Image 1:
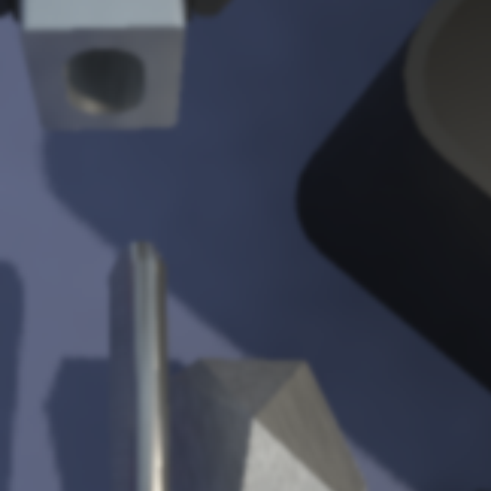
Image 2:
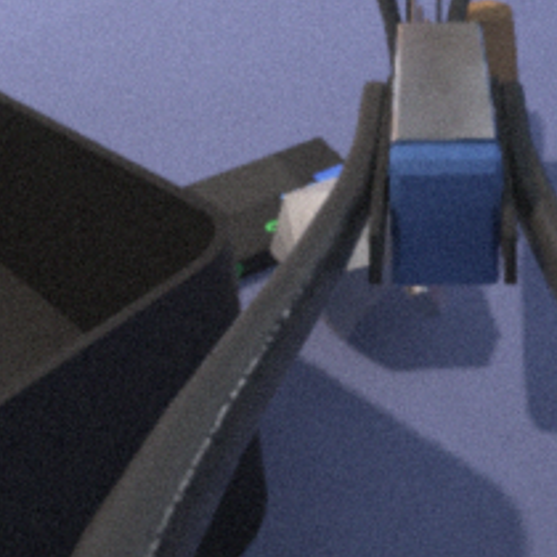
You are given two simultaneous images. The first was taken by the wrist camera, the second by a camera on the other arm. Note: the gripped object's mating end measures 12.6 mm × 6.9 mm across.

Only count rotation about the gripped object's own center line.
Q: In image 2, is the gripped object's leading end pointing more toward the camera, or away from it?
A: Toward
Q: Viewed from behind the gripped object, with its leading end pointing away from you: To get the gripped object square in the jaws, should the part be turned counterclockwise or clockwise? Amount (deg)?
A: 28° counterclockwise
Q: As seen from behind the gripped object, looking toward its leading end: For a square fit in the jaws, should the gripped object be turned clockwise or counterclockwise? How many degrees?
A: 28° counterclockwise
